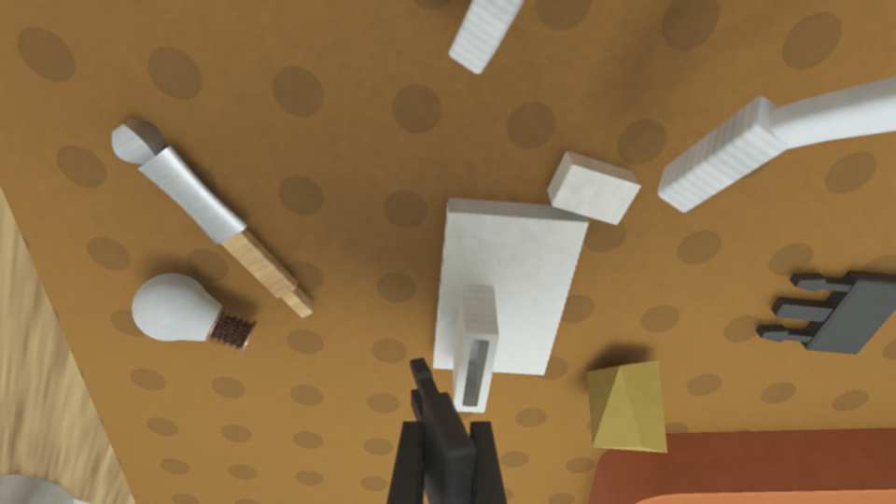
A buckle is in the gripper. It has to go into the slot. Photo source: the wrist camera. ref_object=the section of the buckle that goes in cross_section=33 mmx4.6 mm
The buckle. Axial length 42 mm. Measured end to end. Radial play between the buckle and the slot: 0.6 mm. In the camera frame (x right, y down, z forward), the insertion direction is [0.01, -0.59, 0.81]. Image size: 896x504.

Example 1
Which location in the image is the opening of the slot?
(474, 375)

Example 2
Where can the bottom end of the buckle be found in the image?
(417, 395)

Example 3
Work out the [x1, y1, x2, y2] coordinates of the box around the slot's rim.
[461, 339, 490, 407]

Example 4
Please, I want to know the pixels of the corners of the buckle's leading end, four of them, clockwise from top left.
(409, 359), (424, 357), (424, 427), (410, 430)

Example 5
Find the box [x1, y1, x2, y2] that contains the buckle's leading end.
[409, 357, 424, 430]

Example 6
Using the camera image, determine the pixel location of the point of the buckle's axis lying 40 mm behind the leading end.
(457, 498)

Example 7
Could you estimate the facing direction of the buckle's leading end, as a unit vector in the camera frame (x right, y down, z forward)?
[-0.31, -0.42, 0.85]

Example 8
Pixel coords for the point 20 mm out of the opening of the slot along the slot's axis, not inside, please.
(477, 426)

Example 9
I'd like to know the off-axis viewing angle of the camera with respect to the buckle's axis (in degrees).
44°

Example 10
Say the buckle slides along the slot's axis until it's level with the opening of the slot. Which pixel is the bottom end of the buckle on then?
(418, 373)

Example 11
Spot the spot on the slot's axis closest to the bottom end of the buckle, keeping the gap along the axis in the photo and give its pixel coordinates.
(475, 396)

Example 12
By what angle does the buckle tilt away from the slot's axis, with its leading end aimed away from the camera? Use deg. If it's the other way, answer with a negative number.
10

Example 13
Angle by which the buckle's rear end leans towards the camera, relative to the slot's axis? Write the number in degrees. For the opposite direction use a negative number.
10

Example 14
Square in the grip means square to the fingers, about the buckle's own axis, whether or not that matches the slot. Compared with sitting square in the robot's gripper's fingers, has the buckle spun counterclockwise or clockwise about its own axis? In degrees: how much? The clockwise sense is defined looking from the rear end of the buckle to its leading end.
clockwise, 1°

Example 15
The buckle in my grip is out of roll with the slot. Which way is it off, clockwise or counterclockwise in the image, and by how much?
Counterclockwise, by 2°.

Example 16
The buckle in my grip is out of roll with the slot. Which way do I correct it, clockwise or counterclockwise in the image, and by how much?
Clockwise, by 2°.

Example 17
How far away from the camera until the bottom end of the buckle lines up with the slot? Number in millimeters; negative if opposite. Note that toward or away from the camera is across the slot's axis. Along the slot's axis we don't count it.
0.4

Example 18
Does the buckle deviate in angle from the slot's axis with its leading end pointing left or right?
left

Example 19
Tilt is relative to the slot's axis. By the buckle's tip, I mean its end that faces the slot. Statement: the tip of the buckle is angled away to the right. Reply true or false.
false

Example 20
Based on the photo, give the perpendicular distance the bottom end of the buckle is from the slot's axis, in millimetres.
19.1 mm
